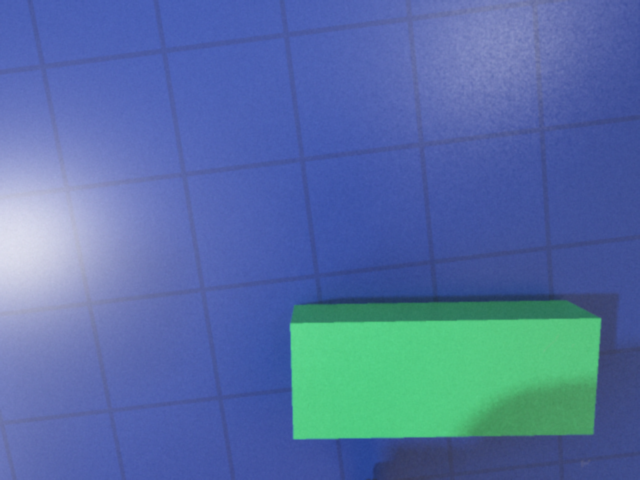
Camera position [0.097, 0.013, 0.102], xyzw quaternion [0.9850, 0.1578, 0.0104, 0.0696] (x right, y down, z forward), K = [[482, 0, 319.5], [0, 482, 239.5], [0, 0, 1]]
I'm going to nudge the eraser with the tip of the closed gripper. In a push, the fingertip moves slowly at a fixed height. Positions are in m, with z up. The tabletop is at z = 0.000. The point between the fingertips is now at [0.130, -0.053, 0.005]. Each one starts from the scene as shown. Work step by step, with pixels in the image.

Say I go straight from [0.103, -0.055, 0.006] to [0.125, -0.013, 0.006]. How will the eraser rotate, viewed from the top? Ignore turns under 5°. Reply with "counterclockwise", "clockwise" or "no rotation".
Center of mass: [436, 366]
Path: [253, 477] to [413, 331]
Looking along the push, its line passes 0.009 m left of the center of mass.
Pushing on the left turns it clockwise.
Answer: clockwise

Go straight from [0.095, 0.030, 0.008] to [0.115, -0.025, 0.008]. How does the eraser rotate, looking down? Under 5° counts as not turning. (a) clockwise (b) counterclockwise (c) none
Center of mass: [436, 366]
Path: [344, 78] to [347, 374]
Looking along the push, its line passes 0.019 m right of the center of mass.
Pushing on the right turns it counterclockwise.
Answer: b
